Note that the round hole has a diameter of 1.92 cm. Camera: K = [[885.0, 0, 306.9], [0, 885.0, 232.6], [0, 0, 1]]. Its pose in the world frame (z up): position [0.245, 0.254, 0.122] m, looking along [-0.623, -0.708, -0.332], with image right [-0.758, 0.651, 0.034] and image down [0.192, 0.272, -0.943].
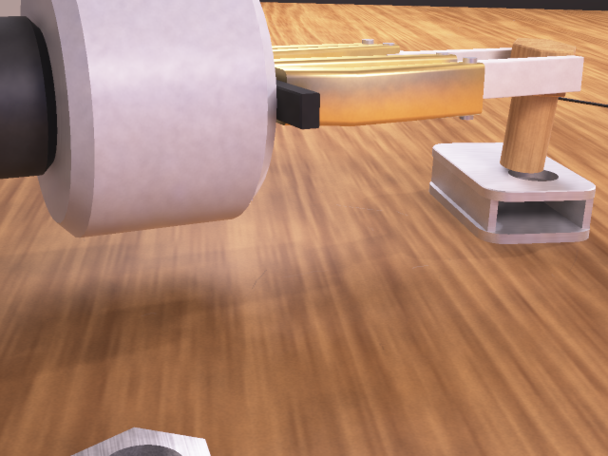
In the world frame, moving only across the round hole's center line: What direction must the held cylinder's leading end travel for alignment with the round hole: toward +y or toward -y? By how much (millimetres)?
6 mm +y
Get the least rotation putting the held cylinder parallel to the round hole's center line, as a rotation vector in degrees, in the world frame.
[5, -1, 0]
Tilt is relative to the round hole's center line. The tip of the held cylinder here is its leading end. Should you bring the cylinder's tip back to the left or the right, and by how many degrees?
The right, 4°
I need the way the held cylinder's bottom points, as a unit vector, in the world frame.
[-0.01, -0.09, -1.00]
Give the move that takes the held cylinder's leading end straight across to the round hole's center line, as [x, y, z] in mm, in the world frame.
[0.6, 6.3, 0.0]
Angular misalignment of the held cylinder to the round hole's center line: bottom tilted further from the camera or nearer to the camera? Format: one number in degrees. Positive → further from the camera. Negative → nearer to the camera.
4
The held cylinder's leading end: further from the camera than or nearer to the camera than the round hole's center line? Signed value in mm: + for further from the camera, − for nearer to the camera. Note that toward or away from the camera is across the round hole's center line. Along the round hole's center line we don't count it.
4
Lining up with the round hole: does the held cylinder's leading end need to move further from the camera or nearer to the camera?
Nearer
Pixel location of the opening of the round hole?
(533, 174)
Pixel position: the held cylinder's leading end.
(521, 165)
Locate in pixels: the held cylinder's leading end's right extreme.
(543, 169)
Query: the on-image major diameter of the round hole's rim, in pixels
51
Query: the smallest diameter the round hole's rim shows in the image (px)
13
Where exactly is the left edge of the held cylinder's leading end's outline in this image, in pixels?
(499, 161)
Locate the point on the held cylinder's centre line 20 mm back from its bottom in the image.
(531, 116)
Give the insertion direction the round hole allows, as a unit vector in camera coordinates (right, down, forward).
[-0.03, 0.94, 0.33]
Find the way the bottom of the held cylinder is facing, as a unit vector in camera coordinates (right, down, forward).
[-0.09, 0.91, 0.40]
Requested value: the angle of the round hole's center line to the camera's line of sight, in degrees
75
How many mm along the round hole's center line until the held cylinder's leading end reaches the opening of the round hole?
2 mm
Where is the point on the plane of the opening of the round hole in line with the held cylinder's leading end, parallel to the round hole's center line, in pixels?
(520, 170)
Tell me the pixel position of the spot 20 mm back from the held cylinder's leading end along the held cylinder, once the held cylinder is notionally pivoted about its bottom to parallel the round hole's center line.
(527, 115)
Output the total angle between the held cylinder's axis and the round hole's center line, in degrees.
5
